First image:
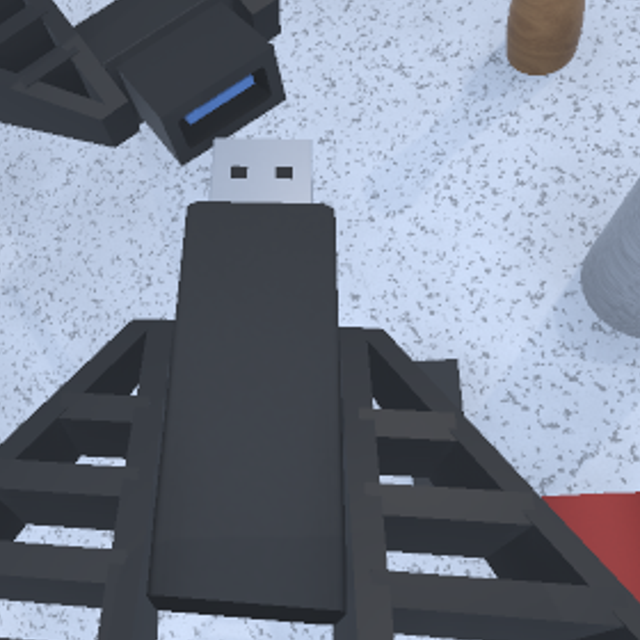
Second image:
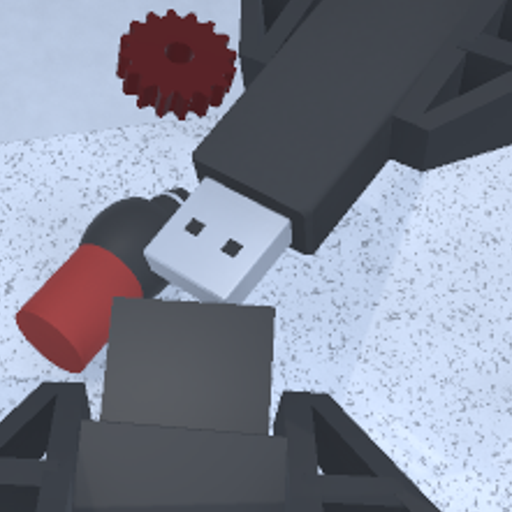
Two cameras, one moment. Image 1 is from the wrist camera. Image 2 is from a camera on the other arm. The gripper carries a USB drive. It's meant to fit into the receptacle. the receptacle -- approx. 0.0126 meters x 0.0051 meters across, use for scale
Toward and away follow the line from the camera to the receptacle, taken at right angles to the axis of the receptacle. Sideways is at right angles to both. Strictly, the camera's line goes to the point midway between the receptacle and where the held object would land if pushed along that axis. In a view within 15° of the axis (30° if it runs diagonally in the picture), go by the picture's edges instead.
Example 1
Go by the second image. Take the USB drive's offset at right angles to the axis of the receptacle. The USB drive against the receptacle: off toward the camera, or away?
away

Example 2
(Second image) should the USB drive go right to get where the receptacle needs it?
yes

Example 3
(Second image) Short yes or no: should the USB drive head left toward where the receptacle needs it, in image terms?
No

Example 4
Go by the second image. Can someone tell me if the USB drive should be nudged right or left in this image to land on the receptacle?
It should be nudged right.

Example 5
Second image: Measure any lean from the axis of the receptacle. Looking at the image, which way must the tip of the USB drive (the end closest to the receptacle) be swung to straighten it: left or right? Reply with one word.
right

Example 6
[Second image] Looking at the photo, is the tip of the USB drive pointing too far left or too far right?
It's pointing too far left.

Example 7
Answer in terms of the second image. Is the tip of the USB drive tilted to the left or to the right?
The tip is tilted to the left.
